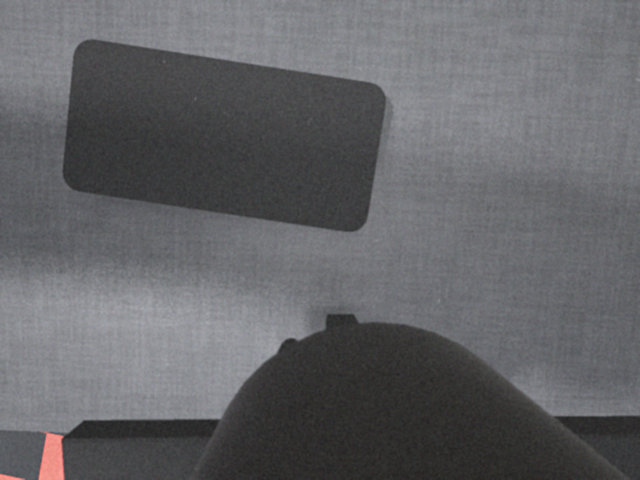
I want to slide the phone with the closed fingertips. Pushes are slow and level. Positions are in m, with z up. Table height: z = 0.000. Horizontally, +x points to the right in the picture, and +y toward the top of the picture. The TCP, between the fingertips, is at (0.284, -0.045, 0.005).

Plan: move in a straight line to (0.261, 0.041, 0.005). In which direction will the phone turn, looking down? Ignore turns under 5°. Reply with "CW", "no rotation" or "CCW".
CCW

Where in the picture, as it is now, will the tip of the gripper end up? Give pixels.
(295, 155)

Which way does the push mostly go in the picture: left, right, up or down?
up
